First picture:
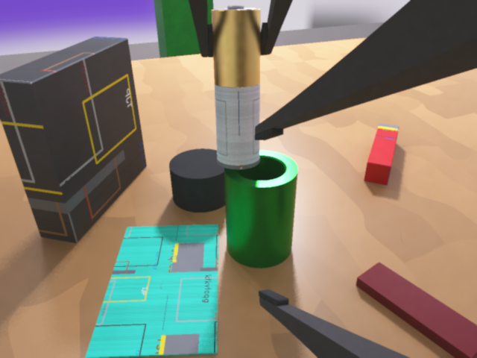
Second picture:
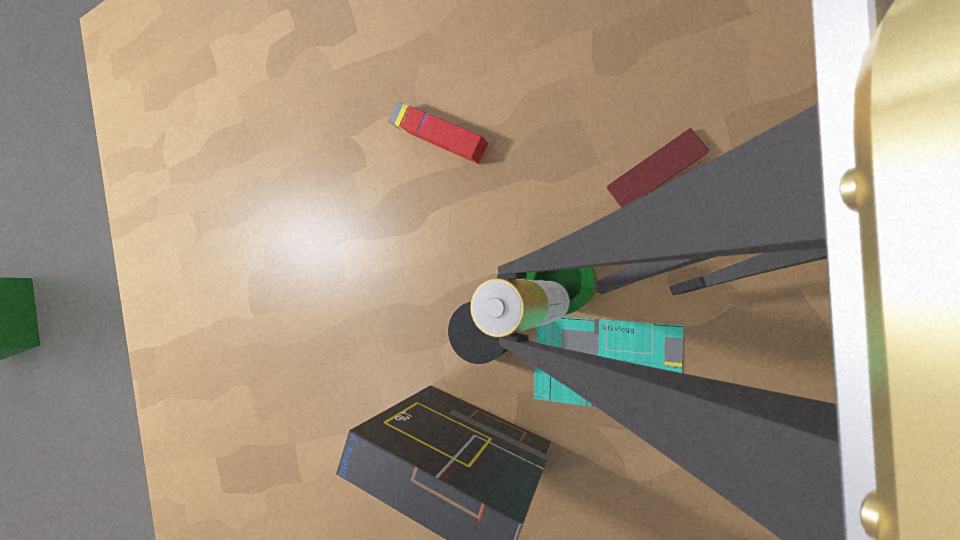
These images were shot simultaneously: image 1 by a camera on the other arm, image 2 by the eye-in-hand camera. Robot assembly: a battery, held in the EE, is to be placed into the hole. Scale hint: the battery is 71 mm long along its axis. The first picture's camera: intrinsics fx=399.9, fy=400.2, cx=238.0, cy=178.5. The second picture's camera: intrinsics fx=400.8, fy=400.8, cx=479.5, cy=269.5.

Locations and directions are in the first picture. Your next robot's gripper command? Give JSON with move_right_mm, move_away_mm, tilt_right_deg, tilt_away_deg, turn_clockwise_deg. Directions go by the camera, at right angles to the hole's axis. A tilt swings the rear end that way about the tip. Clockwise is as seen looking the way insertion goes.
{"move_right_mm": 11.1, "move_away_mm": -2.9, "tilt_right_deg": 1, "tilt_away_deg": -7, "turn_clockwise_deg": 0}

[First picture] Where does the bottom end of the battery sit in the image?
[238, 161]

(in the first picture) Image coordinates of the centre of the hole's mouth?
[260, 167]

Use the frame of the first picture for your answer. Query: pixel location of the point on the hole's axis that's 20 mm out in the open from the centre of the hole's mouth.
[261, 130]

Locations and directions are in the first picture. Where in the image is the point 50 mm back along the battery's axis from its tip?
[236, 57]

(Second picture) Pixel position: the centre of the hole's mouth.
[557, 280]

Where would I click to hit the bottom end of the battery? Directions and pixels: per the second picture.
[549, 301]

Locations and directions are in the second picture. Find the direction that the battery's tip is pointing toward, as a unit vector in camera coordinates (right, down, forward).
[0.43, 0.04, 0.90]

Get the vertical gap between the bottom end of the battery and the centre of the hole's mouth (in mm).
1.4 mm

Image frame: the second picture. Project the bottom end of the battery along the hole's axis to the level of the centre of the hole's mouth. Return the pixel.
[550, 301]

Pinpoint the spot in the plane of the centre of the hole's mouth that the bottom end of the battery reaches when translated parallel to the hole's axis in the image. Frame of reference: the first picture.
[238, 164]

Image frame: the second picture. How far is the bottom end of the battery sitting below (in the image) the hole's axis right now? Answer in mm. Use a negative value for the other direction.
+10.7

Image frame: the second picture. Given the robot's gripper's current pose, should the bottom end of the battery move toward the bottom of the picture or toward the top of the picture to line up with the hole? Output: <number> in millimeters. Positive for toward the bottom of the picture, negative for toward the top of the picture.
-10.7

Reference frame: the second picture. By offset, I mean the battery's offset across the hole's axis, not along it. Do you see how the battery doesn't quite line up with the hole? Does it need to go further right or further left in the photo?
It needs to go further right.

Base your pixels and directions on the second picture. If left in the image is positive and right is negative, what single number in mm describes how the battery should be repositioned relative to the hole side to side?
-4.0 mm
